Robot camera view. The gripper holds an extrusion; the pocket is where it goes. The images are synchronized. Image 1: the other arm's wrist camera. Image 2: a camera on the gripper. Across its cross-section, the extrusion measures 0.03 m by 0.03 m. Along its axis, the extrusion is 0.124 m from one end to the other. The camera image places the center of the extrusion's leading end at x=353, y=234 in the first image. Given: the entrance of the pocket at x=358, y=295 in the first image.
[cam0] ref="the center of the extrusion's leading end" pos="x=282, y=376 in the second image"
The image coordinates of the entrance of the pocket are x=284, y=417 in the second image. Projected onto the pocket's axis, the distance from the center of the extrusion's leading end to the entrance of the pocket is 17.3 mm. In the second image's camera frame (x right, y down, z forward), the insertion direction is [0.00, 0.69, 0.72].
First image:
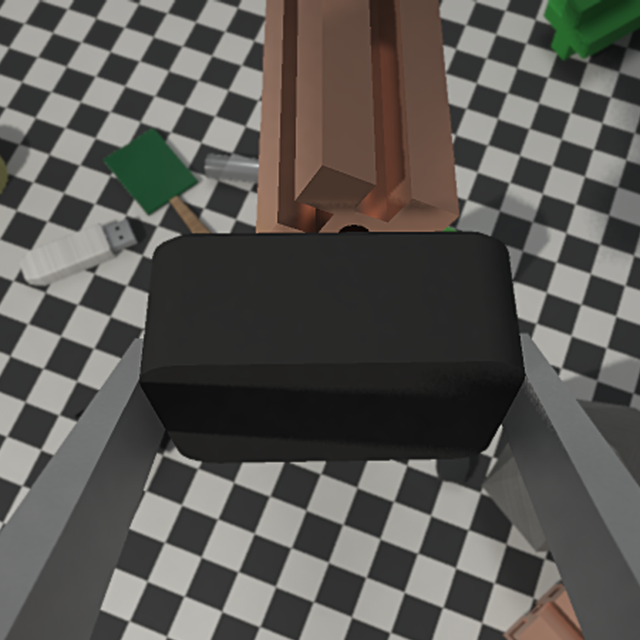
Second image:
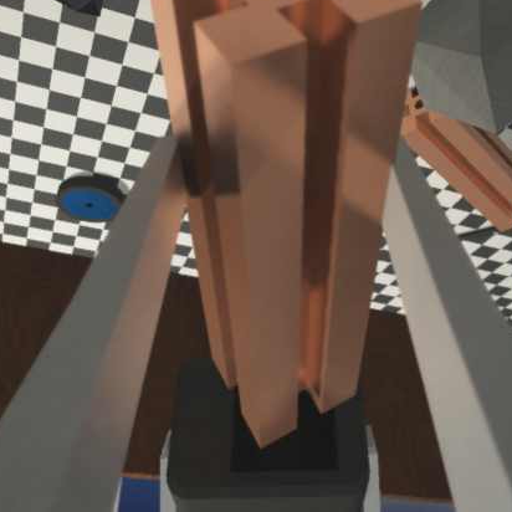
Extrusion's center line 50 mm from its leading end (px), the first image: x=349, y=53
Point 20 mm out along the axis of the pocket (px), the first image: x=355, y=208
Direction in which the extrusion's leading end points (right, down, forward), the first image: [0.02, 0.91, -0.41]
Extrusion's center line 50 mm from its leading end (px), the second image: x=281, y=275
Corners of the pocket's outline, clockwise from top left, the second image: x=234, y=371, x=332, y=369, x=338, y=470, x=230, y=472
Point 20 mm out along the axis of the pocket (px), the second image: x=283, y=387
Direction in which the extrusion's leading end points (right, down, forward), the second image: [0.00, 0.69, 0.72]
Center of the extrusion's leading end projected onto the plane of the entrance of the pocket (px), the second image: x=283, y=402
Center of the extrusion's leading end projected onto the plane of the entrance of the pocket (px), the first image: x=356, y=309

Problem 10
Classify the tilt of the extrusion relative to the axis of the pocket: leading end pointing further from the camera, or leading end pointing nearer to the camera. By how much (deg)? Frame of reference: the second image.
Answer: 0°

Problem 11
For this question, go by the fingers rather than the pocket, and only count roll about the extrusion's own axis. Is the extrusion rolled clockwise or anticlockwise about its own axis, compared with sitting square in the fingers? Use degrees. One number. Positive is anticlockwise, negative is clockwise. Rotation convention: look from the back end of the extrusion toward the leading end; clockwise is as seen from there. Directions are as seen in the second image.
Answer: +29

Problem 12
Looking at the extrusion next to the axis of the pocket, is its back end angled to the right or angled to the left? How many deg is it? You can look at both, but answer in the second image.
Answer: 0°

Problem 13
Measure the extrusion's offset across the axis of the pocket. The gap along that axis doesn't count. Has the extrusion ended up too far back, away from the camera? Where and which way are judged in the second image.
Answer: Yes

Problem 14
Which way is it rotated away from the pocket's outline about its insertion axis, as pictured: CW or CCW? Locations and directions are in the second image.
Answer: CCW

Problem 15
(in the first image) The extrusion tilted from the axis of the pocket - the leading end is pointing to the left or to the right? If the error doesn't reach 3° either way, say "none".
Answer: none

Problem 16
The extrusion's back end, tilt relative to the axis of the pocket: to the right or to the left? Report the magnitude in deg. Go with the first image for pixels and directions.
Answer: 0°
